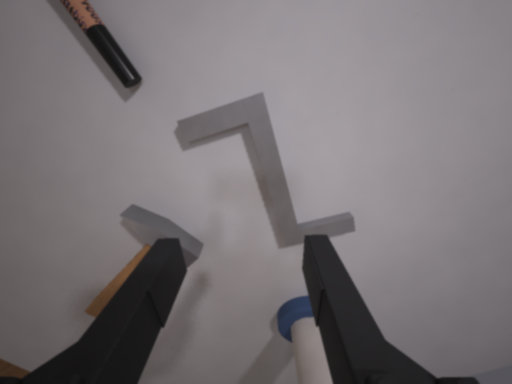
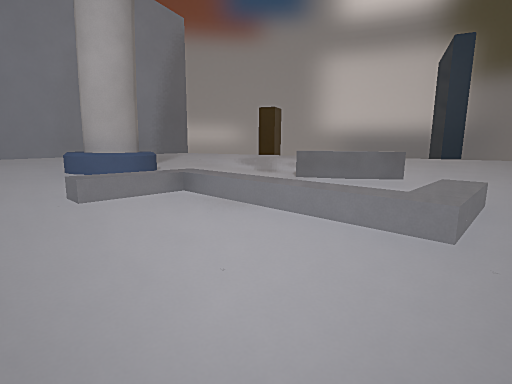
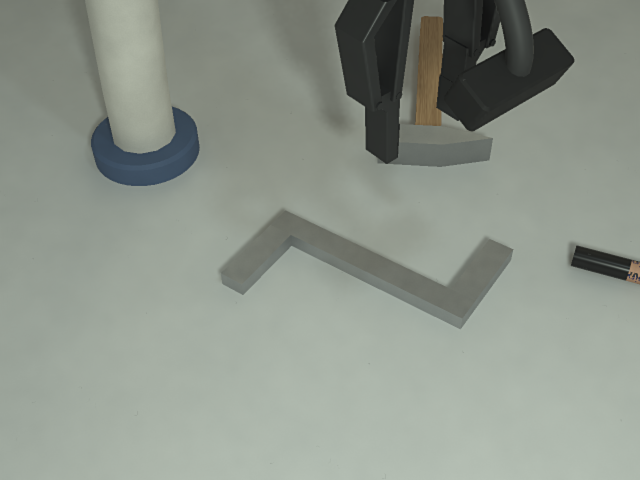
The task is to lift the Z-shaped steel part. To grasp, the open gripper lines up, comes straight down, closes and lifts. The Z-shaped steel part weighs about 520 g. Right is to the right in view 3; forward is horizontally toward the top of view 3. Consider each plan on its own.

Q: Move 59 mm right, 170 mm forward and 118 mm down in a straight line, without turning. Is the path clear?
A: No

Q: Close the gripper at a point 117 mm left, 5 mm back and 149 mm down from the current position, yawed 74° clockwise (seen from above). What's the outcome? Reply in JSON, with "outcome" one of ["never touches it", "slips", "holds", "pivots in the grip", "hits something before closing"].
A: {"outcome": "hits something before closing"}

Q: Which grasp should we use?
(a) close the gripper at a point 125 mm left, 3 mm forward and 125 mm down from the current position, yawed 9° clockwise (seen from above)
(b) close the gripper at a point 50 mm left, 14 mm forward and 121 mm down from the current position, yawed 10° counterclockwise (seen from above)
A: (b)

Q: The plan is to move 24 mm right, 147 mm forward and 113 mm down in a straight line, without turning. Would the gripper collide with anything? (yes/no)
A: yes

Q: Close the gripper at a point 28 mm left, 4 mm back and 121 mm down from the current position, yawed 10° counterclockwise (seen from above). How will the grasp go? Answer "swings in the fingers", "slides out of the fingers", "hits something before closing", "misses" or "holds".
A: holds

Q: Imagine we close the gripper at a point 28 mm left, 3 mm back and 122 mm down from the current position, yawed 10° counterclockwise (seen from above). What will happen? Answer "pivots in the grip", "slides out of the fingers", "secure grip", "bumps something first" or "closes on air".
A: secure grip

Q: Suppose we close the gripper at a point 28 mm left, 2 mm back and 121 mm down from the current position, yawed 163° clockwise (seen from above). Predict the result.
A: It's held firmly, and lifts cleanly.
